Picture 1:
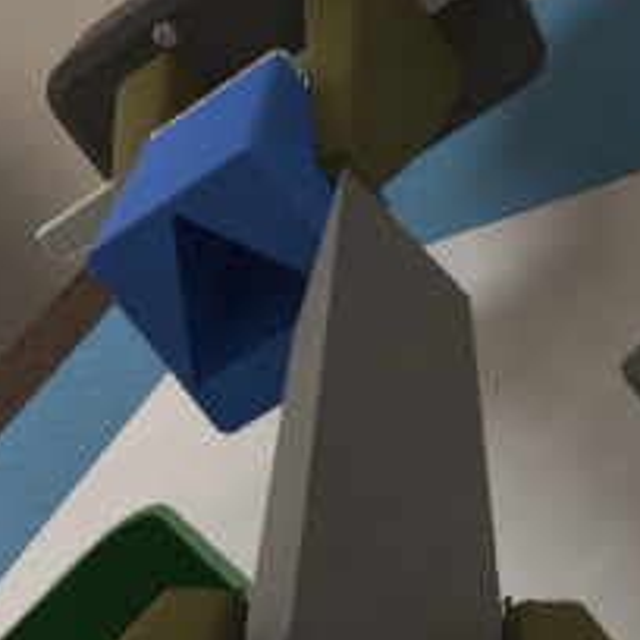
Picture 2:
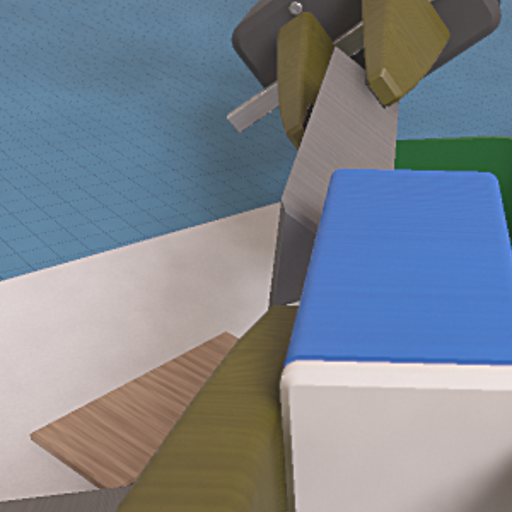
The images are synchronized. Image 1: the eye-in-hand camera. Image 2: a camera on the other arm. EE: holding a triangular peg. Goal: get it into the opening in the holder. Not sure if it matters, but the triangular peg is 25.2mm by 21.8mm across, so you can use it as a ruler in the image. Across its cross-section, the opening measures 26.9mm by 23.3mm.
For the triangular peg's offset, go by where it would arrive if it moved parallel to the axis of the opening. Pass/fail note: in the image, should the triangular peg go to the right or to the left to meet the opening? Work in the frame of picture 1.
To the left
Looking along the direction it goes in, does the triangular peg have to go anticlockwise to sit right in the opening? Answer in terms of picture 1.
Yes
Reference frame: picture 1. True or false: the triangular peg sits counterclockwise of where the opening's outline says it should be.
False.
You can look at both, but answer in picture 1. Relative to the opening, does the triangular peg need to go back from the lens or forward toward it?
Back from the lens, 10 mm.
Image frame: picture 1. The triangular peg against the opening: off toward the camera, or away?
toward the camera
